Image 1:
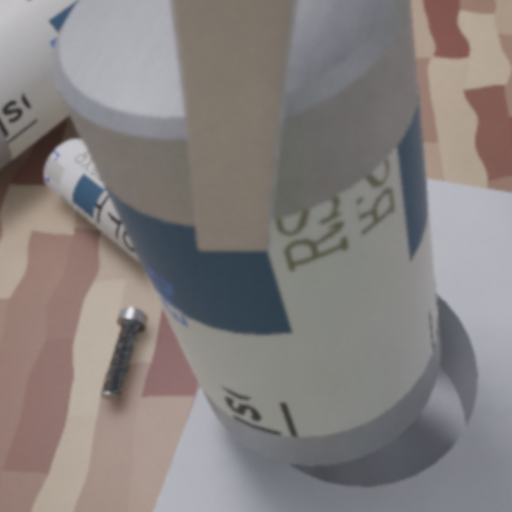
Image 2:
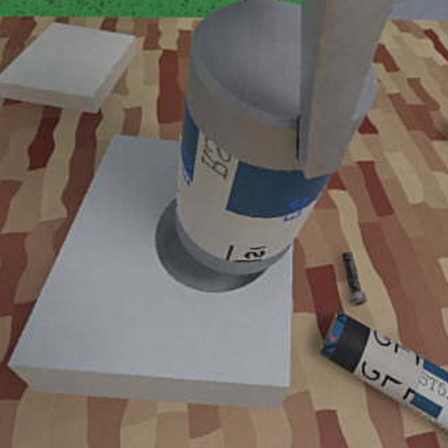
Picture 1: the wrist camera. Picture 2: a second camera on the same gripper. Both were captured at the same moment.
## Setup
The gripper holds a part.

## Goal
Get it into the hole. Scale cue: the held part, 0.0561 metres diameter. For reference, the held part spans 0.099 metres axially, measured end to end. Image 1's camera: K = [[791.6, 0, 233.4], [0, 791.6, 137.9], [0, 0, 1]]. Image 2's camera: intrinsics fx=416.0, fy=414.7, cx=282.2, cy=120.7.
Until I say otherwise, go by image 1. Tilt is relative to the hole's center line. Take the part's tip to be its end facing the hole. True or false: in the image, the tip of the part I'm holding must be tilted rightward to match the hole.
False

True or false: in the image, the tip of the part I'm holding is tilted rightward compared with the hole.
True

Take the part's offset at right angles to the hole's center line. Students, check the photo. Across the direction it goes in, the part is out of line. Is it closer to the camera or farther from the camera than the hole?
Closer

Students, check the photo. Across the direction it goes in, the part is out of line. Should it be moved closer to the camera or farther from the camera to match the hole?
Farther

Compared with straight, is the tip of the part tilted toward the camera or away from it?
The tip is tilted 6° toward the camera.
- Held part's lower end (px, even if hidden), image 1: (318, 352)
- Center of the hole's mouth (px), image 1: (354, 364)
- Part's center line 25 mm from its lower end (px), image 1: (300, 289)
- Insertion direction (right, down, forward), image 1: [0.14, 0.66, 0.74]
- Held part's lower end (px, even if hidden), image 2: (237, 215)
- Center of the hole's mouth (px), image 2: (218, 232)
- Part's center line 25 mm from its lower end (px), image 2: (246, 187)
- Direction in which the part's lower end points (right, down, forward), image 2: [-0.23, 0.65, 0.73]
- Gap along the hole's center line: 9 mm
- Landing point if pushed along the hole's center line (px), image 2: (236, 226)
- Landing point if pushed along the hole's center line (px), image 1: (320, 370)

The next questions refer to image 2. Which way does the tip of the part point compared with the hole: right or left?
Left

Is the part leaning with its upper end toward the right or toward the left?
Its upper end is leaning toward the right.
